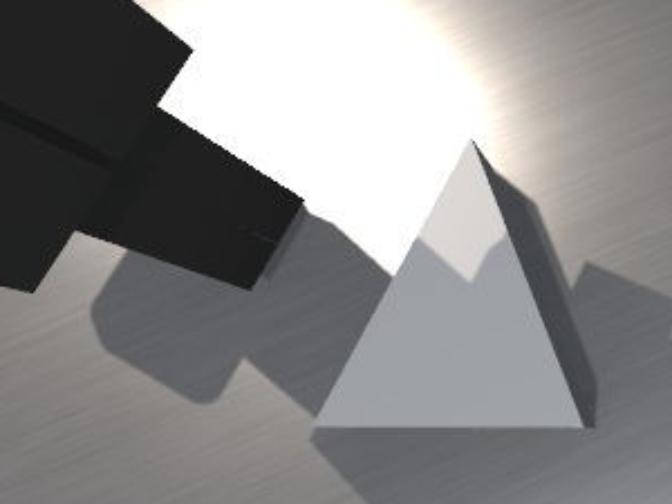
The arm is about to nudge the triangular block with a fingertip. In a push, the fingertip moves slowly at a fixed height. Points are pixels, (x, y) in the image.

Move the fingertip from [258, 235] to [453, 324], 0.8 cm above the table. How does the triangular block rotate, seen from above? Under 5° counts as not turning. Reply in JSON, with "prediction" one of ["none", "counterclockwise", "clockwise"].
{"prediction": "none"}
